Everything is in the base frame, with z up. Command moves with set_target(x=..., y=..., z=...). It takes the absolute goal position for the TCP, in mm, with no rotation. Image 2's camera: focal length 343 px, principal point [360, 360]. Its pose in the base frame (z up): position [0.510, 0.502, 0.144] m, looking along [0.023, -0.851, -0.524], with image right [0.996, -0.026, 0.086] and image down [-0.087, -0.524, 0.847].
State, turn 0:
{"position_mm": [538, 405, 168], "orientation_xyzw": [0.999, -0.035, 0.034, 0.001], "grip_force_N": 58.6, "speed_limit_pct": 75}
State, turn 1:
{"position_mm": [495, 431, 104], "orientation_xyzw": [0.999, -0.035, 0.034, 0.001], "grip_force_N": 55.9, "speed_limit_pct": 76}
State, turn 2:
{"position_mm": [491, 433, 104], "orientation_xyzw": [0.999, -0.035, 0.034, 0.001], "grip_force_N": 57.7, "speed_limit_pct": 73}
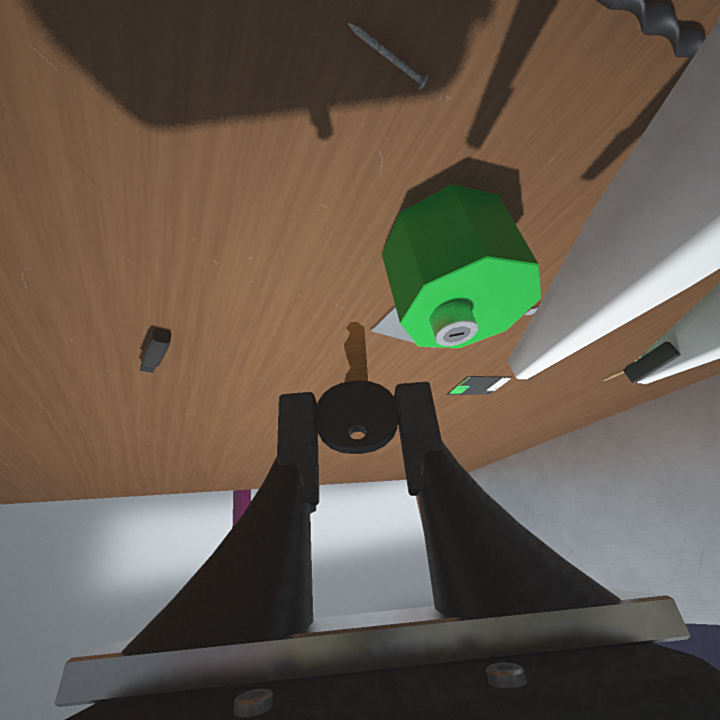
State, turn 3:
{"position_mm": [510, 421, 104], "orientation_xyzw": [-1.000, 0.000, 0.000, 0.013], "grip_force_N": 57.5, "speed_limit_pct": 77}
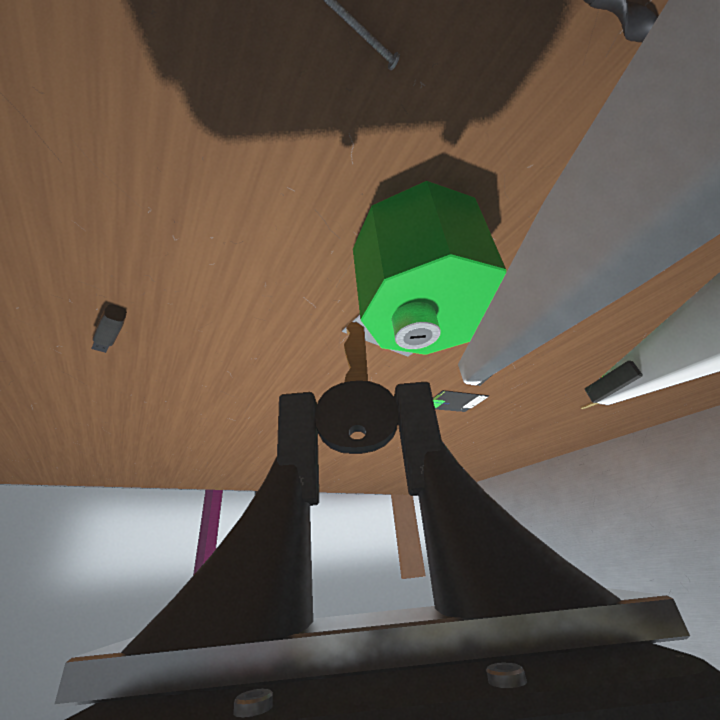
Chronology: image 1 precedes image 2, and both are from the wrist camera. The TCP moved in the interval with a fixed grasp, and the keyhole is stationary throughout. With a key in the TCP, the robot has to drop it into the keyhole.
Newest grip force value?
57.5 N
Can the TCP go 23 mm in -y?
set_target(x=510, y=398, z=104)
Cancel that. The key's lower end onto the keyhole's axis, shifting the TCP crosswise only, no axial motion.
set_target(x=538, y=388, z=104)
